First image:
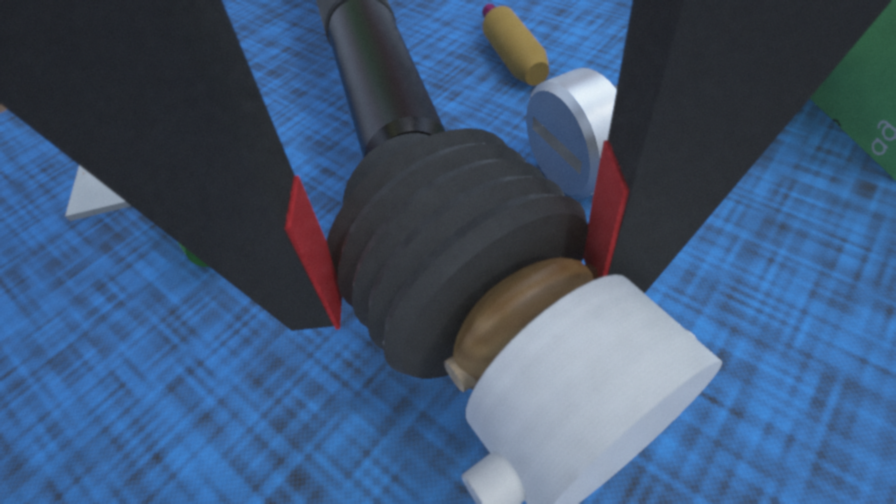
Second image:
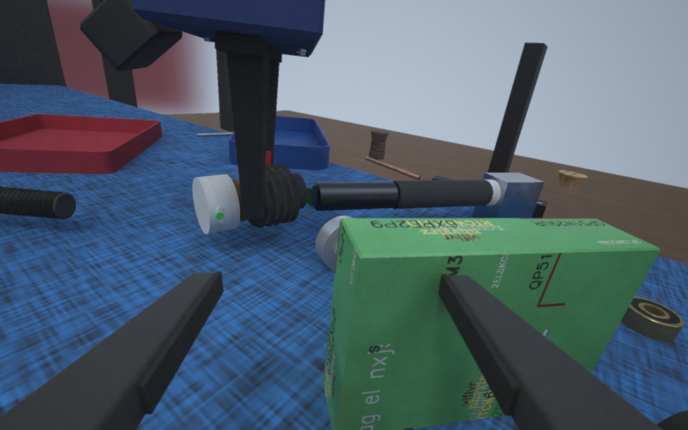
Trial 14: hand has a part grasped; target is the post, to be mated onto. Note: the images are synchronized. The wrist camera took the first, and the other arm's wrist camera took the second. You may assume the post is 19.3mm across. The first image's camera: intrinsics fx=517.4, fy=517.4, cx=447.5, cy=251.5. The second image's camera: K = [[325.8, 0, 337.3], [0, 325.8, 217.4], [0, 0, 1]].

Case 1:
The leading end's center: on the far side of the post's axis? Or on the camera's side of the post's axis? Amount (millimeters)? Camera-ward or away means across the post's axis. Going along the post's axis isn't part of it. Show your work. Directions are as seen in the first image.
The first image: leading end at [397, 186], post at [410, 159]
The second image: leading end at [298, 190], post at [314, 196]
Let g be the gap along the axis, d the offset away from the first image's camera, and s the offset to the right in the first image
s ≈ -4.4 mm
In the first image it looks 4.1 mm out along the axis: 0.66 g + 0.75 d + 0.02 s = 4.1
In the second image it looks 10.4 mm out along the axis: 0.97 g + 0.07 d - 0.24 s = 10.4
Solving: g = 9.9 mm, d = -3.1 mm
=> camera's side, 3.1 mm
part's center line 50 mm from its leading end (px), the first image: [569, 375]
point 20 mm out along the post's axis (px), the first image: [434, 225]
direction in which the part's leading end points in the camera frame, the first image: [-0.56, -0.63, 0.54]
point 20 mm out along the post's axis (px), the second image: [284, 197]
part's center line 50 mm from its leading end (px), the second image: [223, 202]
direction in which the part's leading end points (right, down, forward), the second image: [0.81, -0.18, 0.56]
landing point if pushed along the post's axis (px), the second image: [312, 190]
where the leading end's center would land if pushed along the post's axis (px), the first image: [386, 155]
